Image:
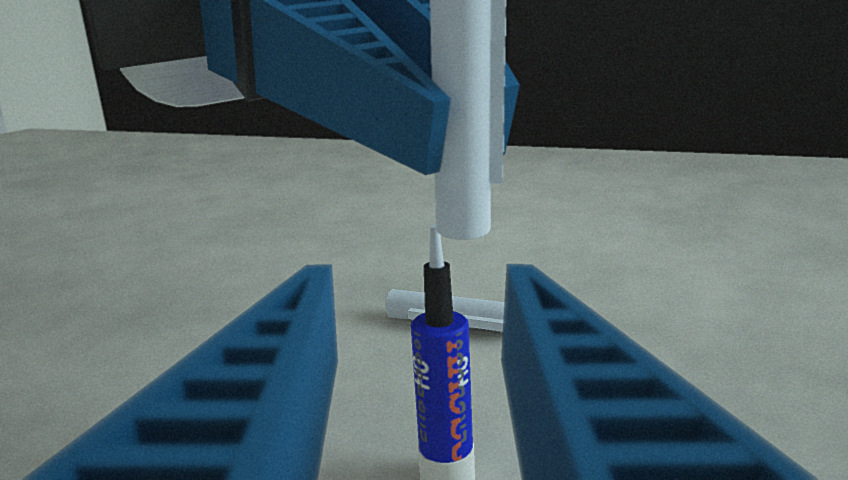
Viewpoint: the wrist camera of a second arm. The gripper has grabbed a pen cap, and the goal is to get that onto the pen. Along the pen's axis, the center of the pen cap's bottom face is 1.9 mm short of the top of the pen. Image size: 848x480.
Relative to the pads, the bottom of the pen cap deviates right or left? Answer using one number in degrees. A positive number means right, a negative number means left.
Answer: -2
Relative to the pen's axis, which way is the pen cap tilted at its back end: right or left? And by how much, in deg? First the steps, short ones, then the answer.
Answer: Bottom at (463, 229)
30 mm back along its center line: (461, 75)
If it were straight, that would be at (457, 74)
The difference has a component of 4.1 px right
At about 5.54 px/mm, that's 4.1 / 5.54 = 0.7 mm
Its back end leans asin(0.7 / 30) = 1° that way, so its bottom points left
So: Right, 1°
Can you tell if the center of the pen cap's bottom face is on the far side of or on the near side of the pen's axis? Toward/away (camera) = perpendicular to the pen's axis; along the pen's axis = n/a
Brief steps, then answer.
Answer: Bottom at (463, 229), pen at (434, 226)
Gap along the axis ≈ 1.9 mm
Pushed straight on, it lands at (463, 238)
Its miss has a component of 13.8 px to the near side
Scale that way ≈ 1.55 px/mm
Offset = 13.8 / 1.55 = 8.9 mm
So: Near side
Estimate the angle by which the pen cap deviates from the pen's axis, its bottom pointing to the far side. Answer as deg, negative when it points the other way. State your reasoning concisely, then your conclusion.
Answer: Bottom at (463, 229)
30 mm back along its center line: (461, 75)
If it were straight, that would be at (457, 74)
The difference has a component of 1.1 px to the near side
At about 0.52 px/mm, that's 1.1 / 0.52 = 2.1 mm
Its back end leans asin(2.1 / 30) = 4° that way, so its bottom points to the far side
So: 4
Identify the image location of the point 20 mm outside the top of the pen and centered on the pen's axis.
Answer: (429, 132)
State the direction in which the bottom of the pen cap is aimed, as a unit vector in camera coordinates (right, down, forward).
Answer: [0.03, 0.92, 0.40]
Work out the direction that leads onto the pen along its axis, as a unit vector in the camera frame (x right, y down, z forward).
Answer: [0.05, 0.94, 0.33]
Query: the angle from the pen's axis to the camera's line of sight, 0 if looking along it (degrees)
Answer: 72°
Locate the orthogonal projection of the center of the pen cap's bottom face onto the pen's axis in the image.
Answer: (434, 217)
